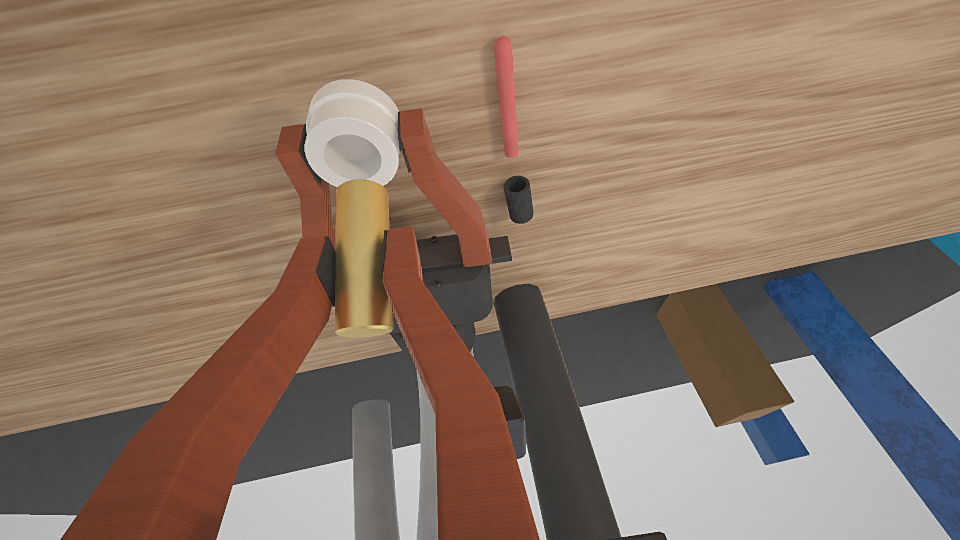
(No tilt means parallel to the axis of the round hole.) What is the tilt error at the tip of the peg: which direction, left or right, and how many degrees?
Left, 6°
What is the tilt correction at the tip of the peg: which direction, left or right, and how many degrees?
Right, 6°
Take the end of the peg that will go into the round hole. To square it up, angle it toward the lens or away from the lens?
Away from the lens
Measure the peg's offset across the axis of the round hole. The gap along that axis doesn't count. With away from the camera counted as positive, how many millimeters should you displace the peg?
-3.7 mm
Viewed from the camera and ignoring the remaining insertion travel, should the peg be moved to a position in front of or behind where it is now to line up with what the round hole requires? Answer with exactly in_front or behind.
in_front
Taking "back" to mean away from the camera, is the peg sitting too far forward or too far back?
too far back
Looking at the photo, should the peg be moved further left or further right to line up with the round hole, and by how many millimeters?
Further left, 4.7 mm
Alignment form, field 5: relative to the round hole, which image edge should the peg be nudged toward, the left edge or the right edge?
Left edge
